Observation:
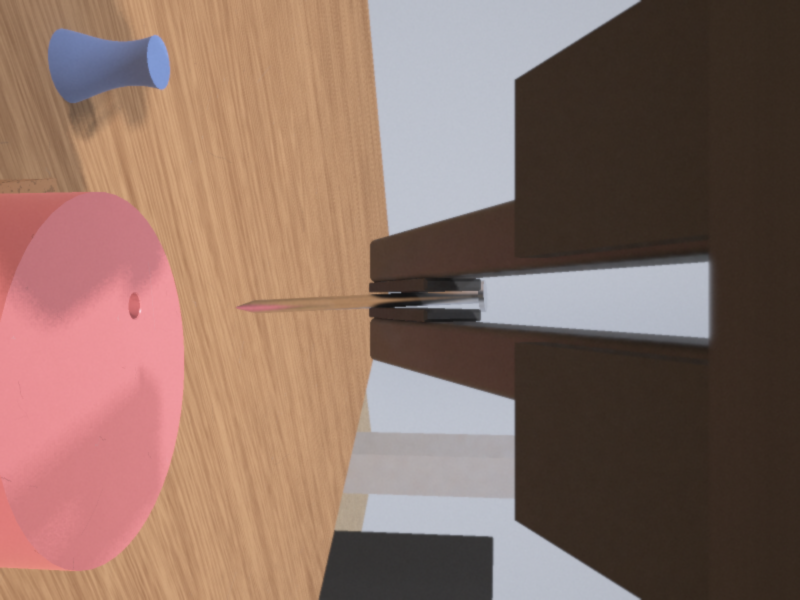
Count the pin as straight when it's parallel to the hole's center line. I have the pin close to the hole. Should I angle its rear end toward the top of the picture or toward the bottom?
Bottom
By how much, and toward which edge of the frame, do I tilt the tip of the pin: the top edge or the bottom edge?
3° toward the top edge
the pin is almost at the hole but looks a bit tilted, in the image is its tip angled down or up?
its tip is angled down.
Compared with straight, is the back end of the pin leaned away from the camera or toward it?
Toward the camera
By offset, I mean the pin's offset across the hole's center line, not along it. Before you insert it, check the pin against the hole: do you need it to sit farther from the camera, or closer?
Farther
